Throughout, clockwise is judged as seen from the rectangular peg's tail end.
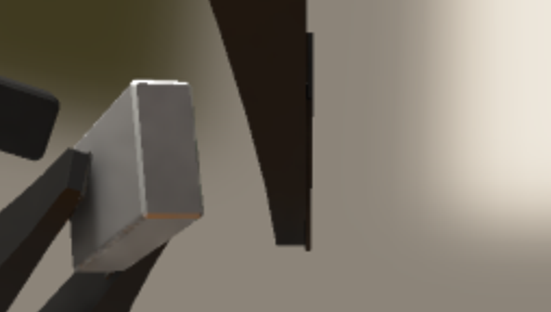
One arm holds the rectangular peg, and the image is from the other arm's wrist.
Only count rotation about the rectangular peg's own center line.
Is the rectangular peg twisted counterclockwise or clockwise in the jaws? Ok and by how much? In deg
16° clockwise

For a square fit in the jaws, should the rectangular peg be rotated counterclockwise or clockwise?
Counterclockwise
